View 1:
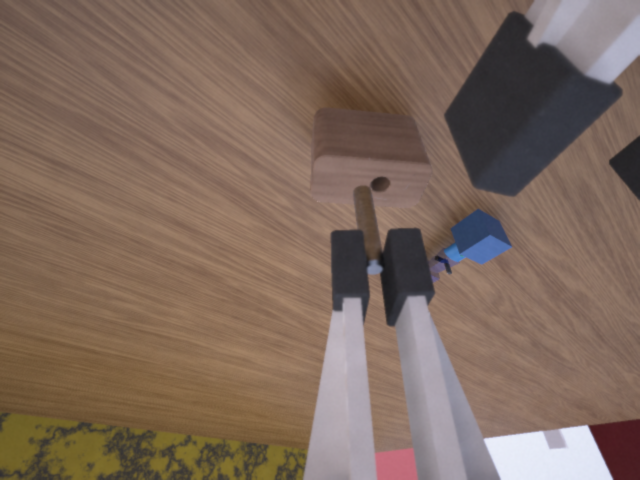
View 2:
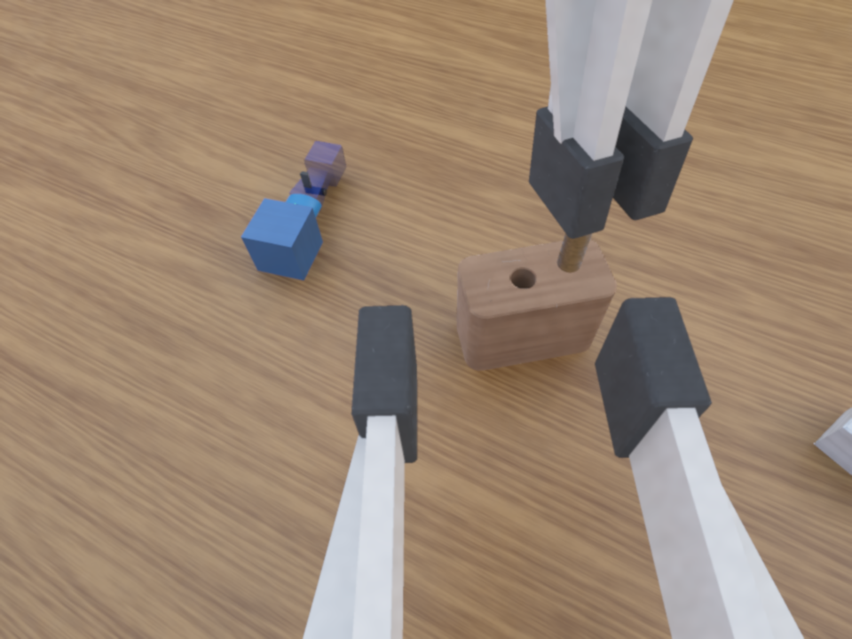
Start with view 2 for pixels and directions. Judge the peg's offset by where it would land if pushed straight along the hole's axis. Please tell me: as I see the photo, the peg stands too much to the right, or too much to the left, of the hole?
Too much to the right
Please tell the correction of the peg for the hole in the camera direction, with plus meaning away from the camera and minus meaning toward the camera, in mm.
+0.9 mm
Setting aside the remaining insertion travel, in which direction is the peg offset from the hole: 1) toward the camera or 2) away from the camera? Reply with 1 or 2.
1
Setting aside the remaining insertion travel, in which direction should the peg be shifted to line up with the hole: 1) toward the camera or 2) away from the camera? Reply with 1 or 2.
2
